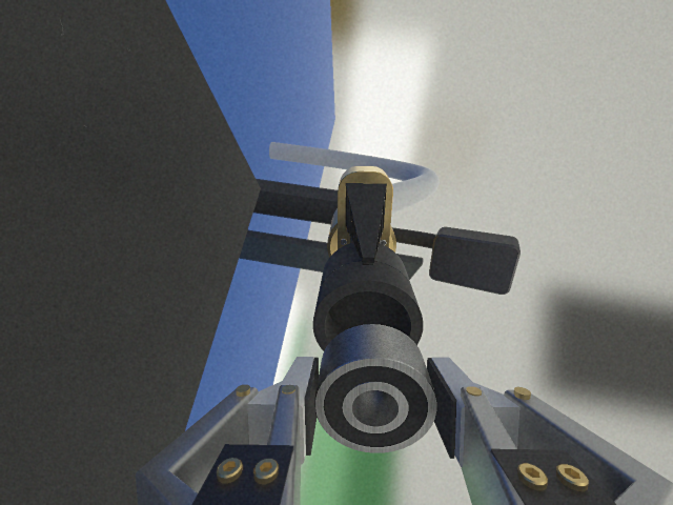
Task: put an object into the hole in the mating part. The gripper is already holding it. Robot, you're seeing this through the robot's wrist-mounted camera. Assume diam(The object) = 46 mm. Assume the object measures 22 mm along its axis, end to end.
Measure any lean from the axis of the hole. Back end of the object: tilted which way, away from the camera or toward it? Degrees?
Toward the camera, 6°

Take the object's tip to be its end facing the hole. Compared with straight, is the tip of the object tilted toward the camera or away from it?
The tip is tilted 6° away from the camera.
